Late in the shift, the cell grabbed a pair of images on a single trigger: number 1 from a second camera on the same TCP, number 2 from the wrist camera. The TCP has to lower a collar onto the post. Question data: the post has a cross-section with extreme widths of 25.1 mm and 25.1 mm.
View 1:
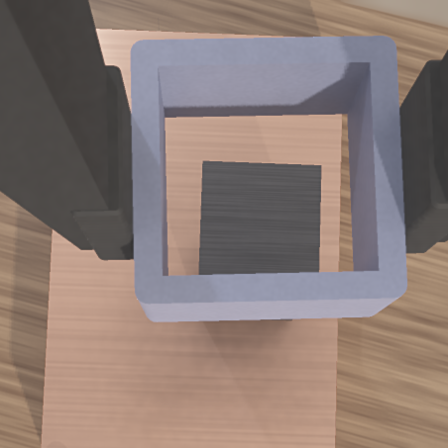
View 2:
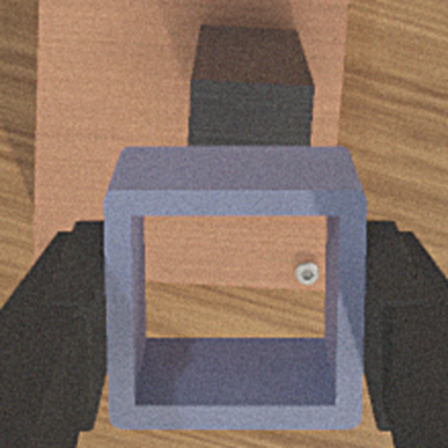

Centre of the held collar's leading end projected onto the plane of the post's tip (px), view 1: (247, 255)
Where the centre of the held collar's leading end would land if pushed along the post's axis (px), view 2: (235, 176)
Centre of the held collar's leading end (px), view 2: (235, 254)
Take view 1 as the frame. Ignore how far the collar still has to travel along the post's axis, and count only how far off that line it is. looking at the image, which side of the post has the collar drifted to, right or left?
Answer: left
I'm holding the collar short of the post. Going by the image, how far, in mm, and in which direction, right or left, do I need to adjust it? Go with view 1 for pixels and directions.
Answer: 2.7 mm, right
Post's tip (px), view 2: (249, 142)
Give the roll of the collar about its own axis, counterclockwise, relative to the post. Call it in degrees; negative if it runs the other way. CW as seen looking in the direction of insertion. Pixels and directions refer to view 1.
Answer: 3
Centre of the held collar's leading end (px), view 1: (259, 205)
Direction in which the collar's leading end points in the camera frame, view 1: [-0.02, 0.09, 1.00]
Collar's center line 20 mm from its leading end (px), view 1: (267, 168)
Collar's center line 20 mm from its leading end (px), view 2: (235, 311)
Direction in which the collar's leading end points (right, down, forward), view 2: [0.00, -0.19, 0.98]
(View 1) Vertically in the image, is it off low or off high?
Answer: Low
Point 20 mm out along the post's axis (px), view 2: (250, 175)
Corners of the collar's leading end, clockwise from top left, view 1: (140, 95), (369, 91), (379, 317), (145, 322)
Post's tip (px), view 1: (260, 221)
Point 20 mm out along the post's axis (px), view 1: (267, 194)
